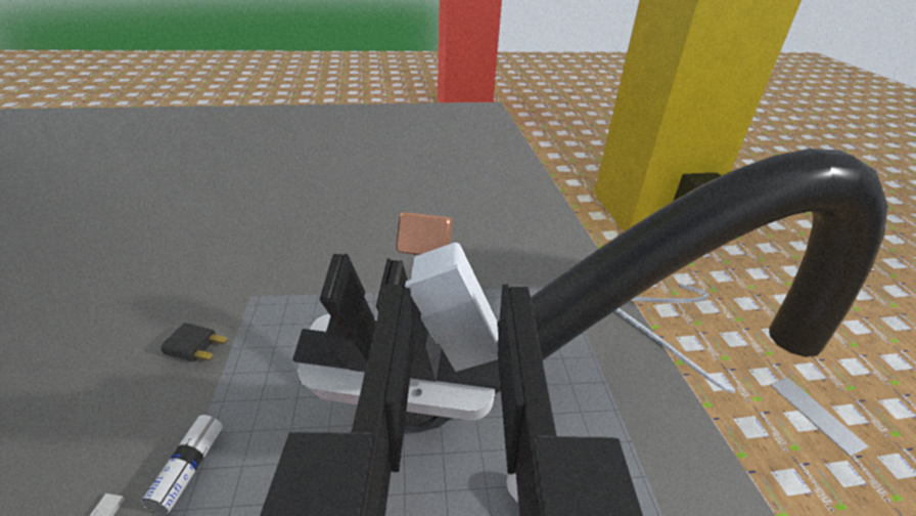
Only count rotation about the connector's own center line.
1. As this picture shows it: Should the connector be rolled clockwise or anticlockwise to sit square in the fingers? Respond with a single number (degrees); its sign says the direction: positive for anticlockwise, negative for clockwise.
-24

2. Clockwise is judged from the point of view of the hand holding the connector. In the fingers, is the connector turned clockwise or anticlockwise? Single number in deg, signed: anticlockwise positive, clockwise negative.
+24
